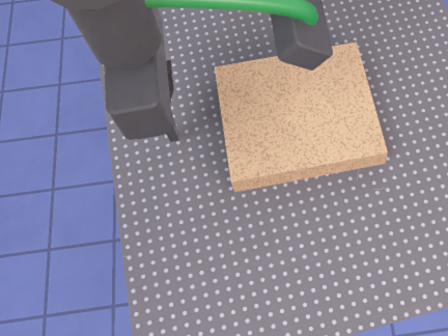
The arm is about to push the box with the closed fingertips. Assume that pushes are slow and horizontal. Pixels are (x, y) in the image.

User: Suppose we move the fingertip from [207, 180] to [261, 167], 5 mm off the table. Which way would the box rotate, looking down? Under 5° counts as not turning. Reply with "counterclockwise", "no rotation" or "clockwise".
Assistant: counterclockwise
